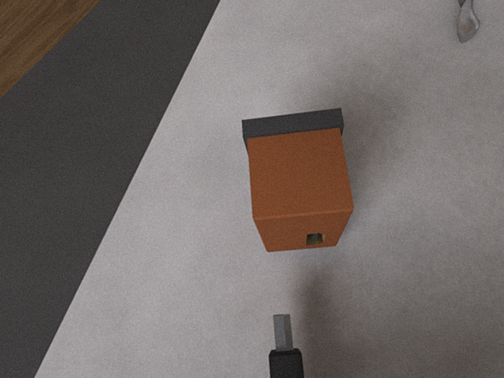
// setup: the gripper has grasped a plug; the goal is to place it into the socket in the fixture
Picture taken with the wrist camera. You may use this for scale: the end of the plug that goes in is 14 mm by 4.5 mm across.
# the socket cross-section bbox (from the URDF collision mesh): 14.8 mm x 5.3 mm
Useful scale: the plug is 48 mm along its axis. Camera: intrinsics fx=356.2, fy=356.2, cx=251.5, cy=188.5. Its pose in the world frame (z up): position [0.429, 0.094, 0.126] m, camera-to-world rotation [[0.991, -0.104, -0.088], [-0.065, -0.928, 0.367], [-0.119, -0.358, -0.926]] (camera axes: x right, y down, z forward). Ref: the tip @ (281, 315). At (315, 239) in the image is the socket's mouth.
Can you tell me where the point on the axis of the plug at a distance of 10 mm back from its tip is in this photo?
(285, 354)
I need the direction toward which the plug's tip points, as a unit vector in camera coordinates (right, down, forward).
[-0.06, -0.93, 0.37]
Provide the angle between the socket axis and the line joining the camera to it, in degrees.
77
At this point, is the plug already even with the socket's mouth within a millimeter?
No
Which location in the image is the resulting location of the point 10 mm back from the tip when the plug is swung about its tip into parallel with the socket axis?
(285, 354)
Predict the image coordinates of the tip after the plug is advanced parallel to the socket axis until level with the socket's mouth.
(275, 242)
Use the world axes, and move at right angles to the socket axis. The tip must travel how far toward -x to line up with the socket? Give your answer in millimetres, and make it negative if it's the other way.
-12.0
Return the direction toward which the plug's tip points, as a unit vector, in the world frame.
[0.00, 1.00, 0.00]
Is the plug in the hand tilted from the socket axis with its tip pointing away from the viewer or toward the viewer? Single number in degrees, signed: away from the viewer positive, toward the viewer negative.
0
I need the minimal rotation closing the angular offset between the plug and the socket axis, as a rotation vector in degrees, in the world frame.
[0, 0, 0]
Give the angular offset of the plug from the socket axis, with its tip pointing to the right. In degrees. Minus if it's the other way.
0
